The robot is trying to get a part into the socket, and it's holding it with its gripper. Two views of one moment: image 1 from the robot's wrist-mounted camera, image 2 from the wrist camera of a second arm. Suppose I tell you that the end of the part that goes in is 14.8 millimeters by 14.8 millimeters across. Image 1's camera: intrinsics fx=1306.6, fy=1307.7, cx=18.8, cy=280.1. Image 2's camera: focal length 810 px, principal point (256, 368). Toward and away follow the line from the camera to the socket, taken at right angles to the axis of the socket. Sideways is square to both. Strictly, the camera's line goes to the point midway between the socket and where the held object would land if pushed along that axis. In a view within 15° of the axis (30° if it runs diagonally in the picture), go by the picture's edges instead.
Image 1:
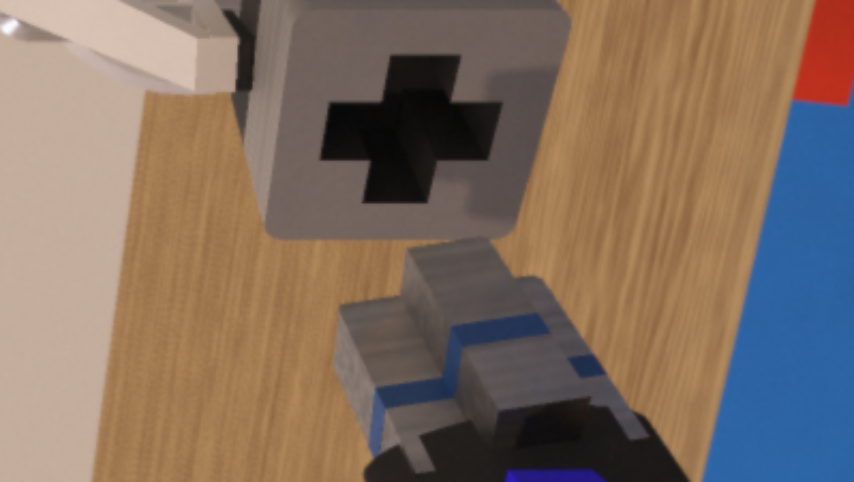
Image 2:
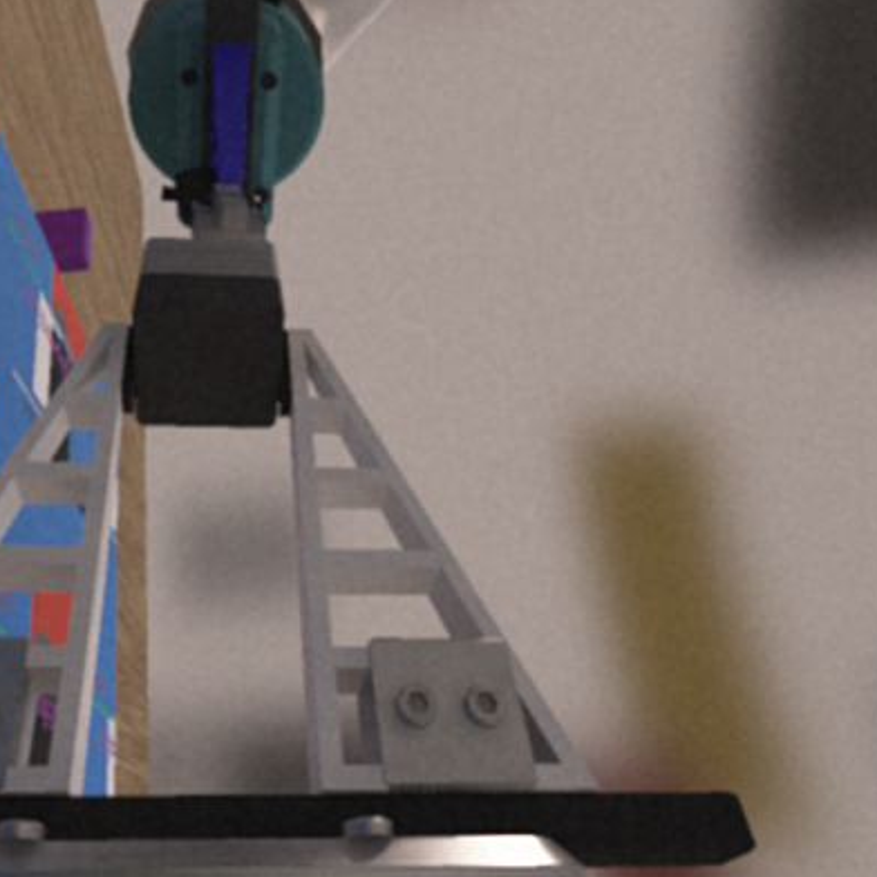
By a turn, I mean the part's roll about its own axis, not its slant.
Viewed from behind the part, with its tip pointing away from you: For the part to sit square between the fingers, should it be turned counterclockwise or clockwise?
clockwise
